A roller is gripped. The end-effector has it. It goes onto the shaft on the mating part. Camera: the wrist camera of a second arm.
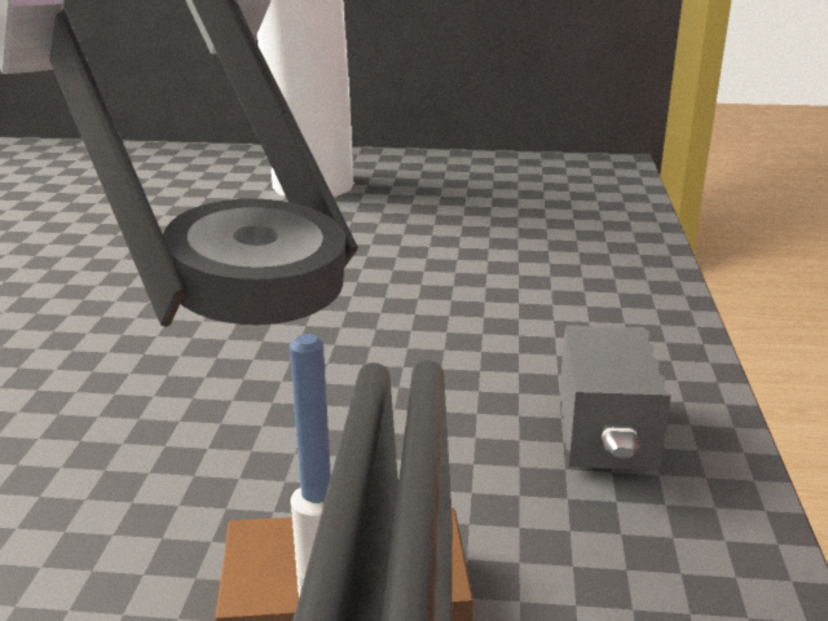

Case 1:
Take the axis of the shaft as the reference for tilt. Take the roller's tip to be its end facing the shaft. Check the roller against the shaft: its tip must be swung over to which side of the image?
Right
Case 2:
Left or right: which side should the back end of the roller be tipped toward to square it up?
Left
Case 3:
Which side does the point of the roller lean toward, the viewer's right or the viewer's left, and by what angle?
The viewer's left, 5°
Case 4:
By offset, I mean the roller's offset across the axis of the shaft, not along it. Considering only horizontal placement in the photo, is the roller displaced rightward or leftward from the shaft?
It's displaced leftward.
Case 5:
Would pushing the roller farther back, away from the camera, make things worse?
No
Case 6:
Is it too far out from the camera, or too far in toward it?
Too far in toward the camera, 7 mm.
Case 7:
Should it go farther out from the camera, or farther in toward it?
Farther out from the camera, 7 mm.
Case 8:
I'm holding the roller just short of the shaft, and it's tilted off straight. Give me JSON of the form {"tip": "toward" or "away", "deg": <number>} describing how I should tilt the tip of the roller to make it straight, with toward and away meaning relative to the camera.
{"tip": "toward", "deg": 4}
